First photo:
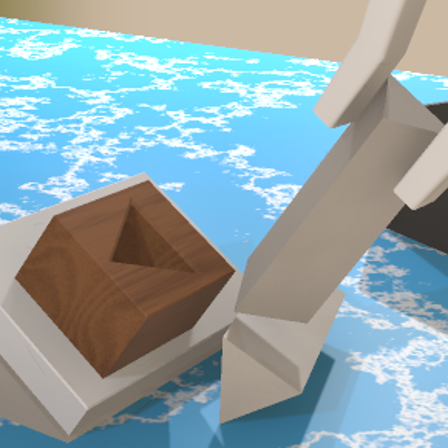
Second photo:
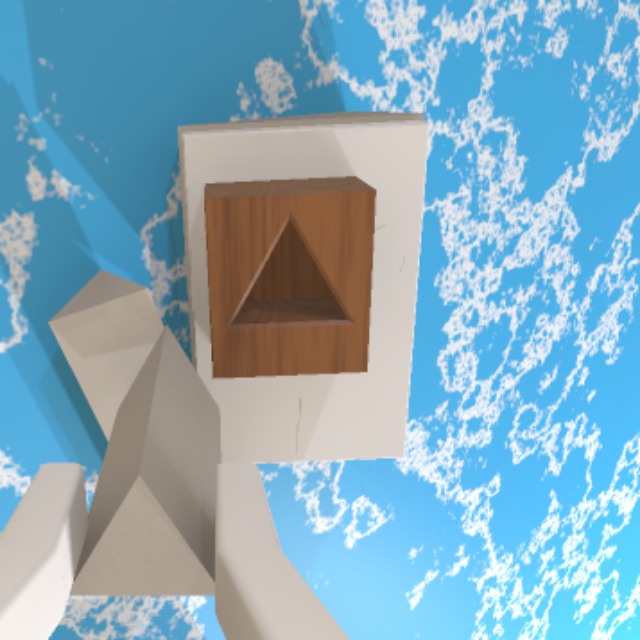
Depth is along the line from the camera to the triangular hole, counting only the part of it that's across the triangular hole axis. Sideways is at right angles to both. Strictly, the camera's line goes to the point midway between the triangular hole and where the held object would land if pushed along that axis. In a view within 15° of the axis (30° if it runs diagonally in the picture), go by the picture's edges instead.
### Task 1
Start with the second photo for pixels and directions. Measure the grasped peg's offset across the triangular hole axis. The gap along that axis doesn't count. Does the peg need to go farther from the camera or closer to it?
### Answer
Closer to the camera, by 22 mm.
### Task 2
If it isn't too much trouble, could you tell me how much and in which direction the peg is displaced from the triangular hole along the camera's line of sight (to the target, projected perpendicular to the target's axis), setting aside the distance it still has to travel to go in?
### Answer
22 mm away from the camera
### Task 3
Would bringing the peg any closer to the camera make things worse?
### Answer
No
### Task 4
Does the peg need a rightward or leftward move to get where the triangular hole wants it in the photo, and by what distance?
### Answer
Rightward, 32 mm
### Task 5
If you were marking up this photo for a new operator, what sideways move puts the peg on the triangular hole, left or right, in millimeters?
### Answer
Right, 32 mm
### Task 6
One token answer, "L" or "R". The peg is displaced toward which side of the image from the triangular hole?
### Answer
L
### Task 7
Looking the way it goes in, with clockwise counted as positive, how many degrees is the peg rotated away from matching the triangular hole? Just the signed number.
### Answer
+3
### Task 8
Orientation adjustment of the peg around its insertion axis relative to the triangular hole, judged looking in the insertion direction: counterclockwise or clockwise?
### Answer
counterclockwise
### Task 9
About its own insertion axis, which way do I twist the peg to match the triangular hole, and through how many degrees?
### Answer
Counterclockwise, through 3 degrees.
